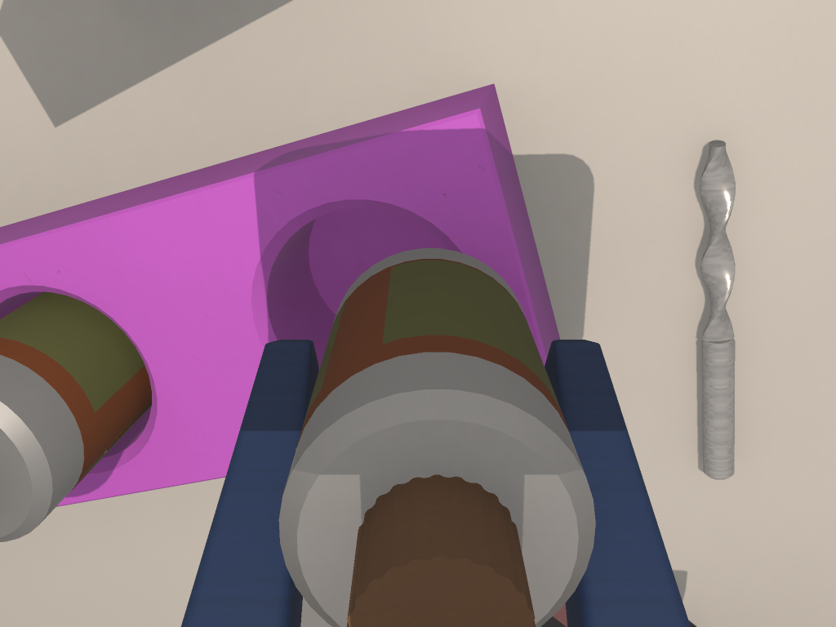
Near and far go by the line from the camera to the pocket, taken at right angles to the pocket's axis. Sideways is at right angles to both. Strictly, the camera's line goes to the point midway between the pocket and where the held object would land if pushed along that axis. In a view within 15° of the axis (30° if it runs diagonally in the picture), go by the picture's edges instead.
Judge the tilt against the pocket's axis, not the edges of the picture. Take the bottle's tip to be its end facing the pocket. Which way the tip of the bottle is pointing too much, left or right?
It points too much to the left.

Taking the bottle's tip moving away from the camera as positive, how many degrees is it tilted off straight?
8°

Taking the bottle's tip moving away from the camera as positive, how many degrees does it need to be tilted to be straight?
-8°

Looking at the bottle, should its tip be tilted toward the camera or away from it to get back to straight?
toward

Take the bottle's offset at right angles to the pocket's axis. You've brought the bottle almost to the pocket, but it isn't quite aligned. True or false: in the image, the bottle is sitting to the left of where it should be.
False
